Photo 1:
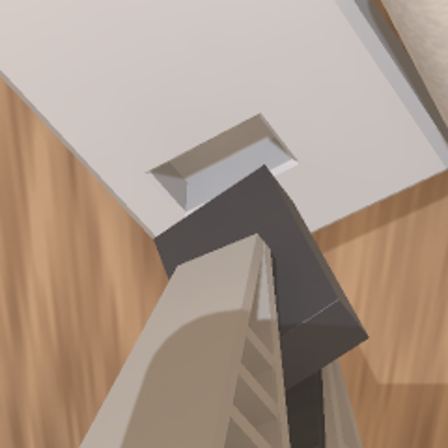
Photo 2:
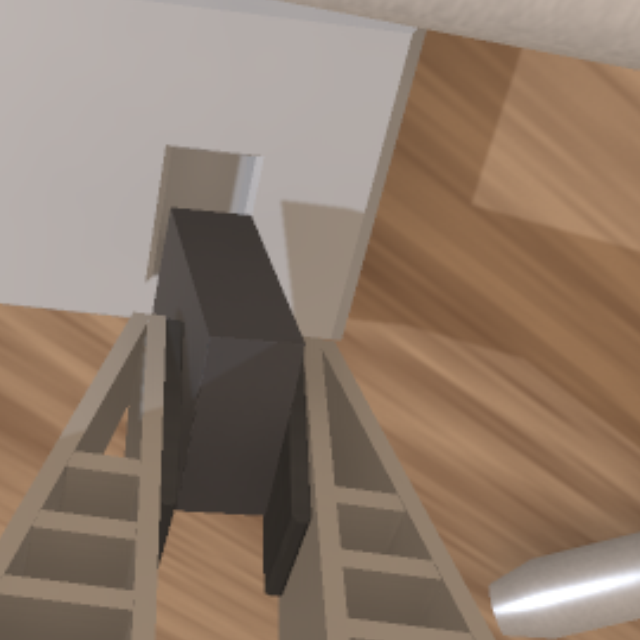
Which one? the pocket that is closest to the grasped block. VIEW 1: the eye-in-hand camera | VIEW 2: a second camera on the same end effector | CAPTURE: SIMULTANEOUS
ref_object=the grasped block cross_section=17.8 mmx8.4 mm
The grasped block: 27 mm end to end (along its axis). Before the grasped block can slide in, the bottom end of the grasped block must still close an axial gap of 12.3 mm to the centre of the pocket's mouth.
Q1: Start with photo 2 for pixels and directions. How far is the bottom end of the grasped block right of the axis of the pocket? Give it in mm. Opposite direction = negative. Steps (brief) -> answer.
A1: Leading end at (196, 288), pocket at (202, 222)
Gap along the axis ≈ 12.3 mm
Pushed straight in, it lands at (198, 214)
Its miss has a component of 4.4 px left
Scale that way ≈ 9.04 px/mm
Offset = 4.4 / 9.04 = 0.5 mm
Answer: -0.5
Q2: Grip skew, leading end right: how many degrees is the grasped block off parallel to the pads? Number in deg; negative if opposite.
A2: -6
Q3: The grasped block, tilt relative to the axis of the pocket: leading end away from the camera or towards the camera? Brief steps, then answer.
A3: Leading end at (196, 288)
20 mm back along its center line: (226, 387)
If it were straight, that would be at (193, 431)
The difference has a component of 37.5 px towards the camera
At about 7.52 px/mm, that's 37.5 / 7.52 = 5.0 mm
Its rear end leans asin(5.0 / 20) = 14° that way, so its leading end points away from the camera
Answer: Away
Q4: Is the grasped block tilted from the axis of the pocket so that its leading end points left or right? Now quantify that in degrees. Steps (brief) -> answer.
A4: Leading end at (196, 288)
20 mm back along its center line: (226, 387)
If it were straight, that would be at (193, 431)
The difference has a component of 31.8 px right
At about 10.83 px/mm, that's 31.8 / 10.83 = 2.9 mm
Its rear end leans asin(2.9 / 20) = 8° that way, so its leading end points left
Answer: Left, 8°
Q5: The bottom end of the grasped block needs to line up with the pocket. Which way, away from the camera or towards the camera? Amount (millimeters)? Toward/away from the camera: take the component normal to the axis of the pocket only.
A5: Away, 1.1 mm
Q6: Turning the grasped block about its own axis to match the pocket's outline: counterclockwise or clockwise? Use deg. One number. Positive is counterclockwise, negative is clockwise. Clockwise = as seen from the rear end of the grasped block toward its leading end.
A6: 3
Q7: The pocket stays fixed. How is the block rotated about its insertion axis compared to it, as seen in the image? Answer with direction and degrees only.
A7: clockwise 3 degrees
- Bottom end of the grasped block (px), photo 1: (224, 220)
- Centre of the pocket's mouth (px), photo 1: (220, 168)
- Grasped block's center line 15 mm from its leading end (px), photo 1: (258, 292)
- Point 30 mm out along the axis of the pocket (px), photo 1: (219, 322)
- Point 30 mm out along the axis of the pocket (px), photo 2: (199, 421)
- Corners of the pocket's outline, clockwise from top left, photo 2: (171, 151), (256, 161), (230, 288), (152, 279)
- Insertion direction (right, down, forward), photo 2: [0.02, -0.64, 0.77]
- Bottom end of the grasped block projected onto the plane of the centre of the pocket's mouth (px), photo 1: (224, 162)
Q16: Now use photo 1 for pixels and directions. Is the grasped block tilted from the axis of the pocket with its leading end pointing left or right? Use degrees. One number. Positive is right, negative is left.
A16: -17
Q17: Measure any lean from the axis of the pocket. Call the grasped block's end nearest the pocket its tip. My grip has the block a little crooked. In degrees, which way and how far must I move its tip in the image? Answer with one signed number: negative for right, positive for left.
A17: -17°
